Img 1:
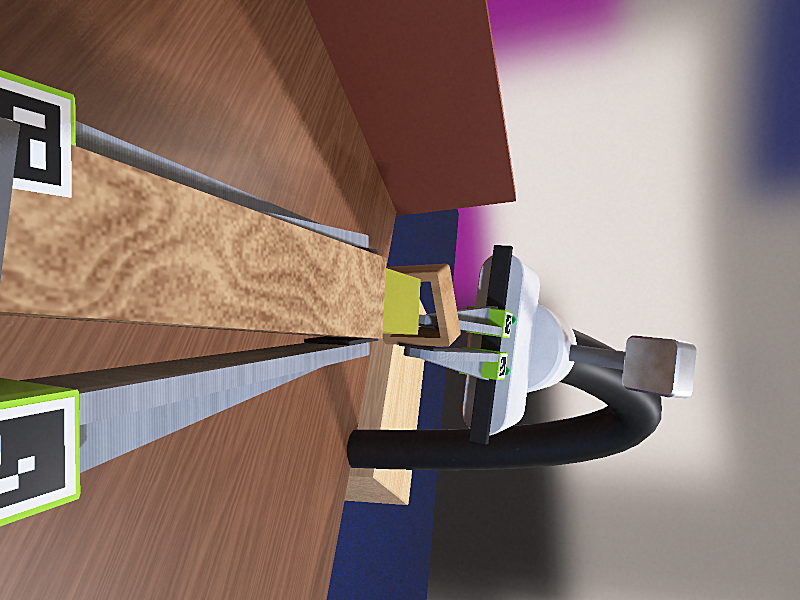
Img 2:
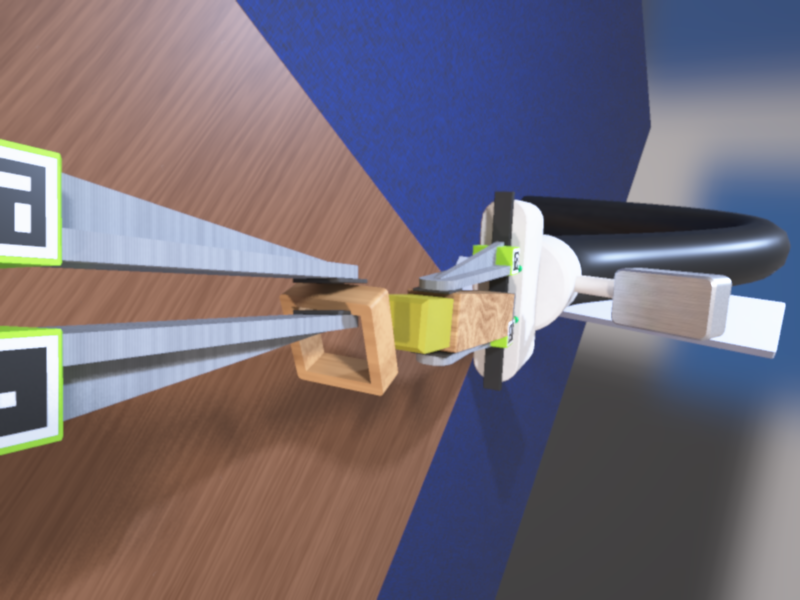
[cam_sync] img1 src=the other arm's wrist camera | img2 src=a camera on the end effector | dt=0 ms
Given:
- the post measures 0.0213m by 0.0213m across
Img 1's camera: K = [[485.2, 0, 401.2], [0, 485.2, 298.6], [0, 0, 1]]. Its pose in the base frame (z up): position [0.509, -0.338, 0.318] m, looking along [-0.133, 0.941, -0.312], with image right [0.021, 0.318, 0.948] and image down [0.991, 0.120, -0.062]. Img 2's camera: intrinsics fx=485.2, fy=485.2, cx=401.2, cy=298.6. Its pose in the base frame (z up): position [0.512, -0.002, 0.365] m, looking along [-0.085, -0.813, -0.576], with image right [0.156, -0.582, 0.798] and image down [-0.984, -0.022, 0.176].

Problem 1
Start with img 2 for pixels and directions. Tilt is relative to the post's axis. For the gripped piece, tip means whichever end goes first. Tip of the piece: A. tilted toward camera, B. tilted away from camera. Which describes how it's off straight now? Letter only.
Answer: A
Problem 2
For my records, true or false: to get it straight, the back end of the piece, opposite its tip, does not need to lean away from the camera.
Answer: True
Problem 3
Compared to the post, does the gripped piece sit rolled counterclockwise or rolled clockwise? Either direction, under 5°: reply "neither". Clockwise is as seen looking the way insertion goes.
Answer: neither
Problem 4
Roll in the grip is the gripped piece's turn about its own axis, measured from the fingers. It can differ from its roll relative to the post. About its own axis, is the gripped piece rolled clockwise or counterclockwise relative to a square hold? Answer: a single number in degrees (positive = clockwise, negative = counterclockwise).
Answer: 7
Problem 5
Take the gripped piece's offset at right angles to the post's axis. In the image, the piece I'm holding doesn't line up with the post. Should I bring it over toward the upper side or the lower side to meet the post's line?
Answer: lower
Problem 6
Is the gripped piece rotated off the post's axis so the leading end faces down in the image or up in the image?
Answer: up
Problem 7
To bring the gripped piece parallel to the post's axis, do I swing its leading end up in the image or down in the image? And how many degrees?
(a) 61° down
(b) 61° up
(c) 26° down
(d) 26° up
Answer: c
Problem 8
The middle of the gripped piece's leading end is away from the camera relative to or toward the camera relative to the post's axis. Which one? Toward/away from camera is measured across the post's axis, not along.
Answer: away
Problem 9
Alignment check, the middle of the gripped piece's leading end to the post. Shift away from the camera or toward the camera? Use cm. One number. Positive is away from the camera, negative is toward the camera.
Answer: -0.8
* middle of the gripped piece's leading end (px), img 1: (409, 310)
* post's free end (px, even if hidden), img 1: (397, 307)
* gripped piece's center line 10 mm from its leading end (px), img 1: (419, 302)
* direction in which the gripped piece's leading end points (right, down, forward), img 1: [-0.47, 0.34, -0.81]
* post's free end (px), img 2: (399, 323)
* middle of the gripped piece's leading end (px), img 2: (349, 327)
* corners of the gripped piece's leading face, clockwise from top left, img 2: (299, 278), (388, 288), (398, 375), (317, 360)
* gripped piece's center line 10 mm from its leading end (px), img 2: (334, 341)
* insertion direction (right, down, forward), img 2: [0.44, -0.01, 0.90]
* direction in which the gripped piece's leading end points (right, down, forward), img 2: [0.40, -0.45, 0.80]
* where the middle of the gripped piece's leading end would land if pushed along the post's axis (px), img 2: (382, 323)
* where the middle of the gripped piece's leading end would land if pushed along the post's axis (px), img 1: (380, 305)
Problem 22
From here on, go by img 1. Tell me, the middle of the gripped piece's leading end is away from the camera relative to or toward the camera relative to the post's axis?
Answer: away
